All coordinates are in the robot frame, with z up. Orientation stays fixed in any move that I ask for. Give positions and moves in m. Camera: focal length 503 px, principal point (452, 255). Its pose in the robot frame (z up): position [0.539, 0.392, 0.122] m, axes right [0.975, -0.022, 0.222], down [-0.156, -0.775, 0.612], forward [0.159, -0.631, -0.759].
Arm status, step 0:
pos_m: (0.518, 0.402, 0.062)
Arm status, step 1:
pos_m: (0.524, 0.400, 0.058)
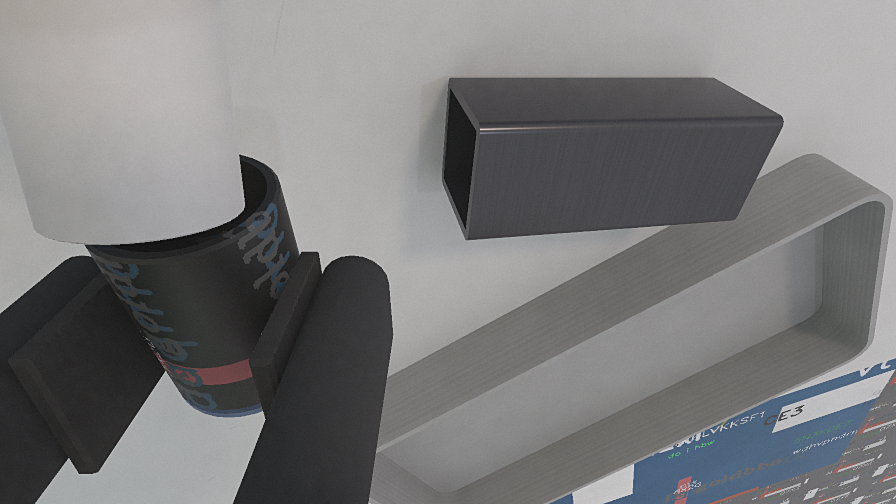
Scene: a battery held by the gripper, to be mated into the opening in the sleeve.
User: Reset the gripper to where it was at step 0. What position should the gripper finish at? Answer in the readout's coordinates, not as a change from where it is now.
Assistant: (0.518, 0.402, 0.062)
